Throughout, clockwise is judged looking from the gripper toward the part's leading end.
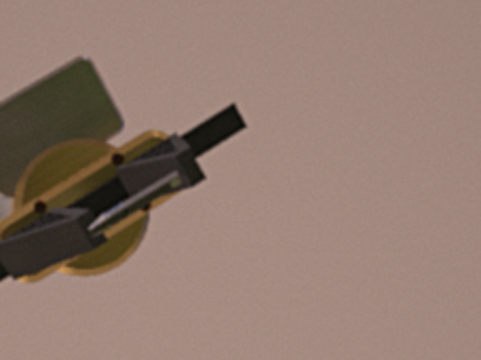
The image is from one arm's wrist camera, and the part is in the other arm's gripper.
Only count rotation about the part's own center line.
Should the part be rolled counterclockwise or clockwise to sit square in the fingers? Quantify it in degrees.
0°
